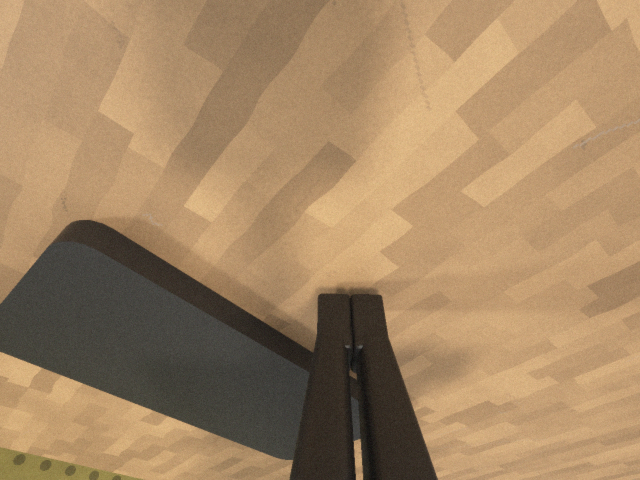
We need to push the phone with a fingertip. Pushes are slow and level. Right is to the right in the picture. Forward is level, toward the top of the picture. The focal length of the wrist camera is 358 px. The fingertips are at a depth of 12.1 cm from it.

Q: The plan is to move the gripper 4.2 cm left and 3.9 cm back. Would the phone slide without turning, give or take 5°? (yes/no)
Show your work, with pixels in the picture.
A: The push goes from (348, 307) to (241, 367).
In the picture, it goes mostly left.
The center of mass is at (219, 378).
The push's line passes through the center of mass.
Pushing left, through the center of mass, slides it with almost no turn.
Answer: yes

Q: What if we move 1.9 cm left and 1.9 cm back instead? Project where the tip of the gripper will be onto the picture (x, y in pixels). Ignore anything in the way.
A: (293, 339)

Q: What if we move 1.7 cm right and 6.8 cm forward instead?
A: (444, 105)

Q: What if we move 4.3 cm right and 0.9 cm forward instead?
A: (484, 291)

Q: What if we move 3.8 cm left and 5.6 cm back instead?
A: (255, 388)

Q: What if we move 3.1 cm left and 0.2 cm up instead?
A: (256, 310)

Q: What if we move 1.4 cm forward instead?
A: (351, 277)
